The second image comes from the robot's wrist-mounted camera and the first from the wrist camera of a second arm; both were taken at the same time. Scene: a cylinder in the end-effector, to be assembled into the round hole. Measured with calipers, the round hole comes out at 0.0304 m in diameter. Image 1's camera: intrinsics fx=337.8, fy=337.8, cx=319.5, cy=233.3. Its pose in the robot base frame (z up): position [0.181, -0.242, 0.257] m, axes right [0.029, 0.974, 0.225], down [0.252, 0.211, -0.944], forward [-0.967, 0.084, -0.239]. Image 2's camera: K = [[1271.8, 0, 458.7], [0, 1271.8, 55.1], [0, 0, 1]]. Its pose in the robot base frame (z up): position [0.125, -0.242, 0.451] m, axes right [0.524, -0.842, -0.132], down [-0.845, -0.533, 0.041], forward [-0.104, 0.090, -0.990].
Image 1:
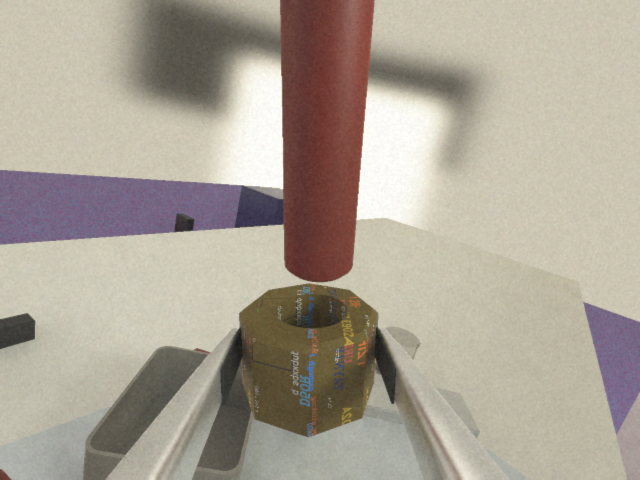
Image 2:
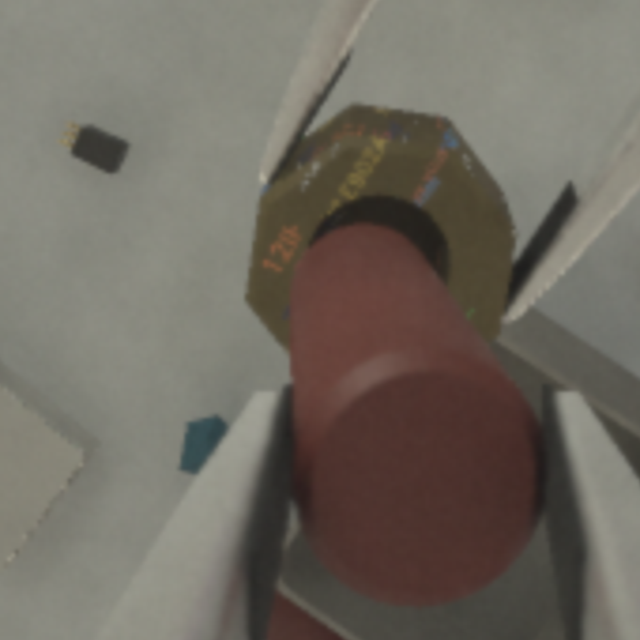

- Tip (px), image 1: (318, 266)
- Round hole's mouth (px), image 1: (311, 309)
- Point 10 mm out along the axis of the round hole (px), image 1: (312, 287)
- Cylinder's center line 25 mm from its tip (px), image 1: (320, 209)
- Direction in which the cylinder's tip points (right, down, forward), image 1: [-0.03, 0.91, 0.42]
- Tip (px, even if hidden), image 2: (362, 294)
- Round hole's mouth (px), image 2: (378, 265)
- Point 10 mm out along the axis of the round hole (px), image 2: (377, 281)
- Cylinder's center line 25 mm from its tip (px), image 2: (370, 320)
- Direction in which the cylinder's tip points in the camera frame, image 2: [-0.13, 0.01, 0.99]
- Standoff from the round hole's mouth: 18.7 mm
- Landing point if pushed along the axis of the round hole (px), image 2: (364, 264)
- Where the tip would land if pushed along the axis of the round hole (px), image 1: (317, 307)
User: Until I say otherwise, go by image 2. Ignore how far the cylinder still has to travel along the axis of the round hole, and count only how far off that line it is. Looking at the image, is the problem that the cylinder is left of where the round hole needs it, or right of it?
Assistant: It's left of it.
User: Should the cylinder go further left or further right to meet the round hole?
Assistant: right
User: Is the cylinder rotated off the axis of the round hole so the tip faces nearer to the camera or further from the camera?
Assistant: Further
